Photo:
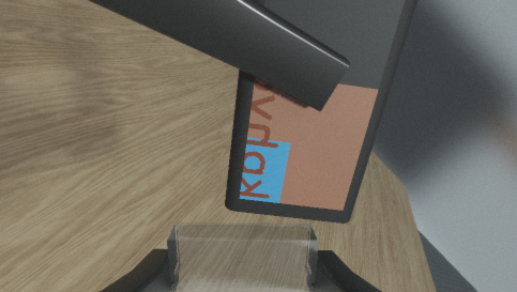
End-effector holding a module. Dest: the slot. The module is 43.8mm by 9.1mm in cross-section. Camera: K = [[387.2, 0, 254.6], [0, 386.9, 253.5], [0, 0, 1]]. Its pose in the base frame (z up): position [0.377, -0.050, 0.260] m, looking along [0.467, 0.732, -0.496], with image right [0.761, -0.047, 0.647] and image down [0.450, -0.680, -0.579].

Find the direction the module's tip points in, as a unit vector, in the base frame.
[0.52, -0.16, -0.84]

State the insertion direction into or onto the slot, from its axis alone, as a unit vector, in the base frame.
[0.59, -0.29, -0.75]

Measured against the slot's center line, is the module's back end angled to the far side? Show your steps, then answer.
If it were straight, the module would be seen about 70° from end-on
It's seen about 64° from end-on
Its back end leans 70 - 64 = 6° to the near side, so its tip points to the far side
So: No

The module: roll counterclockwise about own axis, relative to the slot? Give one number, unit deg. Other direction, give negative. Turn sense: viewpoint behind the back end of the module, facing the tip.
1

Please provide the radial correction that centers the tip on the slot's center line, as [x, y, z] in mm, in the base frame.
[-12.0, 0.0, -9.5]

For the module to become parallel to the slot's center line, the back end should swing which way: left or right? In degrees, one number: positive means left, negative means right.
7

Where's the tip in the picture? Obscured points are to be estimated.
[287, 211]

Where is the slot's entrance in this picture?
[243, 230]

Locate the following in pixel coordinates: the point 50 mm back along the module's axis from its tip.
[321, 50]

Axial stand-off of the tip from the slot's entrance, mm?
7.1 mm

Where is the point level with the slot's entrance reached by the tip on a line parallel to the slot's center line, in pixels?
[286, 230]
